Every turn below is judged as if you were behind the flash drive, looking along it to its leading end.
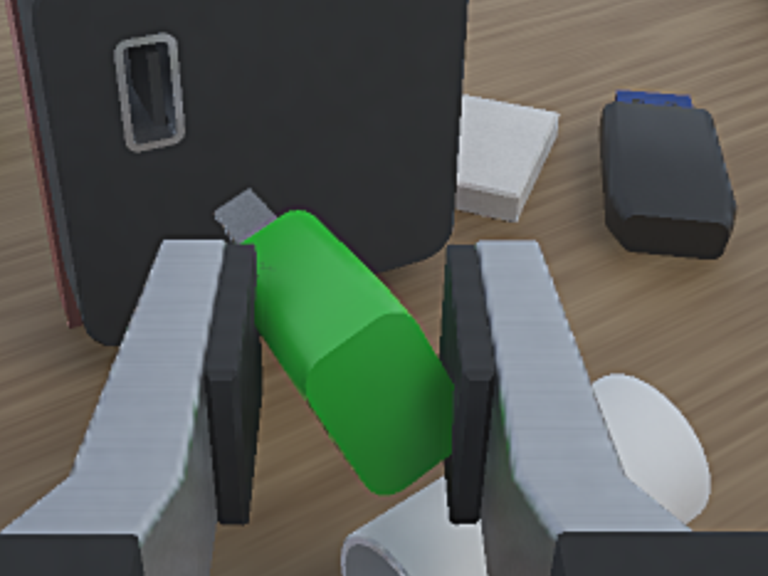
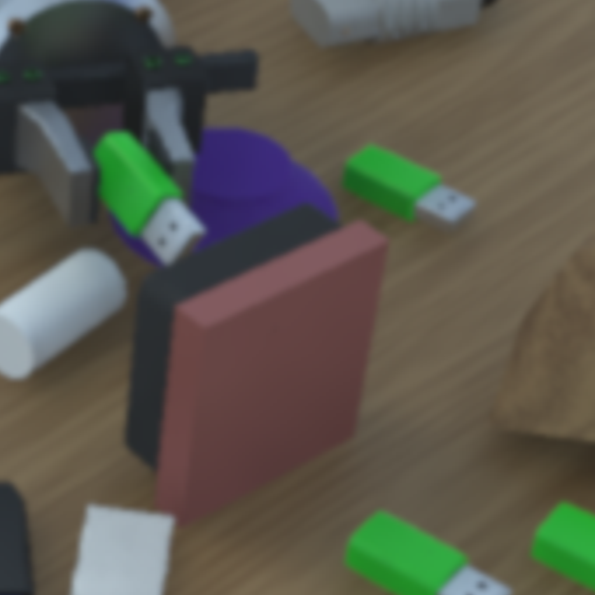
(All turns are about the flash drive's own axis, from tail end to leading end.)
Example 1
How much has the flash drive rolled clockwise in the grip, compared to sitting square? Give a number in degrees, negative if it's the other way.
-29
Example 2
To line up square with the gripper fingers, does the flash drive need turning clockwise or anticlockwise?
Clockwise
